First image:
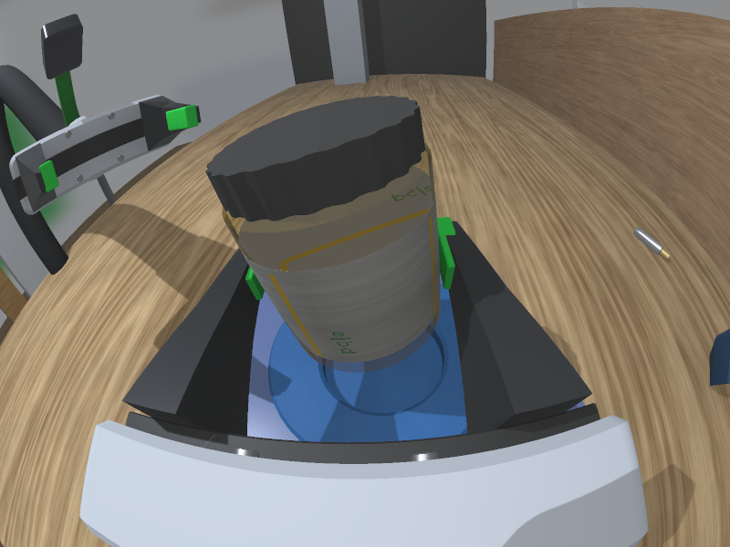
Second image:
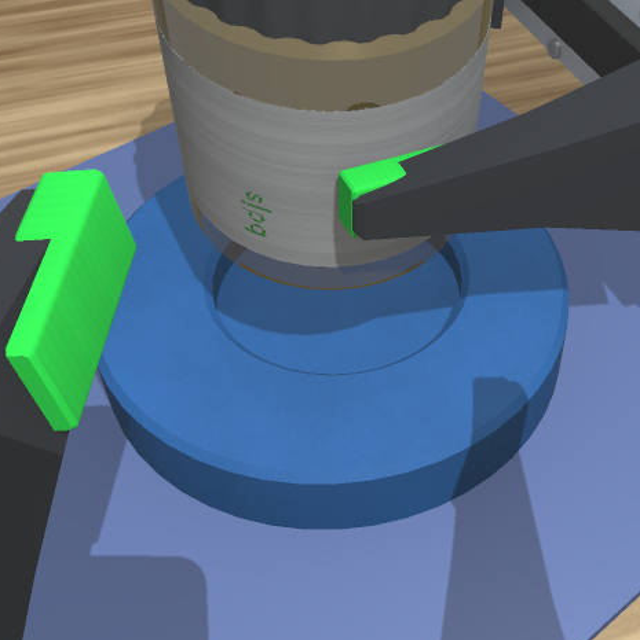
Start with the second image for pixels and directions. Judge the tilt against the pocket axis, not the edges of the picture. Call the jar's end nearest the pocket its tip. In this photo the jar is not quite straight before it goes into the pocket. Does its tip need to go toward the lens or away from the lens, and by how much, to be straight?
Toward the lens, 6°
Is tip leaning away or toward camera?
away
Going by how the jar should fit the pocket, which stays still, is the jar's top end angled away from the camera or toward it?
The top end is angled 6 degrees toward the camera.
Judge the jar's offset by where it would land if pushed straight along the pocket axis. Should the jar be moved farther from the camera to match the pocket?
Yes
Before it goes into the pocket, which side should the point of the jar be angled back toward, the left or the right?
It should be angled back toward the right.
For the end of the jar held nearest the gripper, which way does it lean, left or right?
right
